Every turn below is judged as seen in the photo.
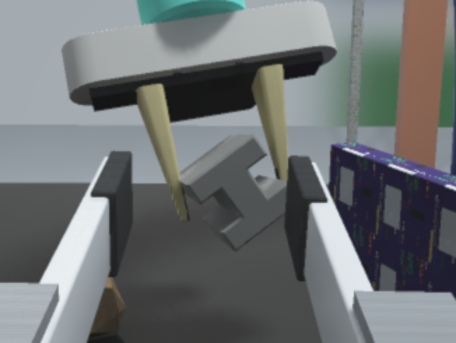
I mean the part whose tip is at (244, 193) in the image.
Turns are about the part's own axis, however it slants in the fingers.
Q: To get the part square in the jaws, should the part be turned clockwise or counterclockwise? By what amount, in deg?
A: Clockwise, 26°
